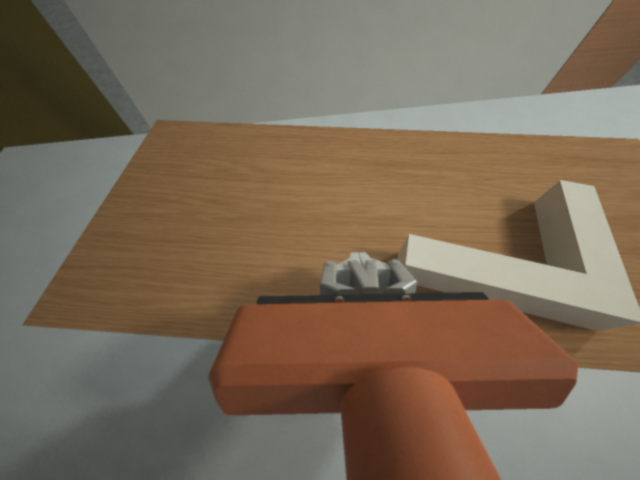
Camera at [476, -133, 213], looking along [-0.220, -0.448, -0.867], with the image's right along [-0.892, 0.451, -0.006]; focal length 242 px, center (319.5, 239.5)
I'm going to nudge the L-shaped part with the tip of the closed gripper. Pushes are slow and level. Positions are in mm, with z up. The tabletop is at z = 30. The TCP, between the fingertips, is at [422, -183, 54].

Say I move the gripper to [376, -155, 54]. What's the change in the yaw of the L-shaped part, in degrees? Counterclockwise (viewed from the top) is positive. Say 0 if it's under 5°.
0

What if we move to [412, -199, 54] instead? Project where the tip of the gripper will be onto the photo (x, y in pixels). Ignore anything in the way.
[357, 244]

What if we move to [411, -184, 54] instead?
[368, 259]

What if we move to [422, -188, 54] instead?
[353, 261]
